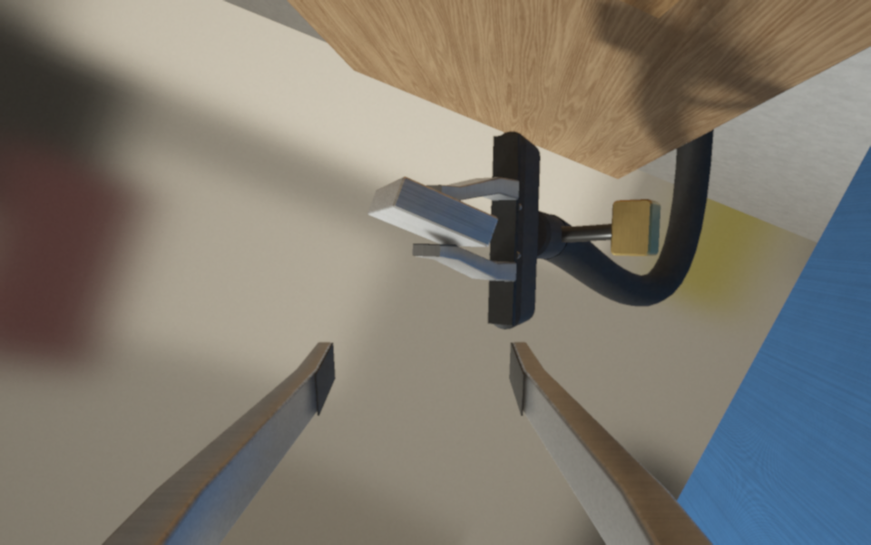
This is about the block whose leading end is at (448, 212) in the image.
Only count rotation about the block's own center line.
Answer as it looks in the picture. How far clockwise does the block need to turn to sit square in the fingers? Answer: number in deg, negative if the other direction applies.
-19
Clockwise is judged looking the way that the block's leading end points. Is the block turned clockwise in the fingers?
No
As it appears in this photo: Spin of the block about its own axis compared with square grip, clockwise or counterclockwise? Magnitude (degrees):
19° clockwise
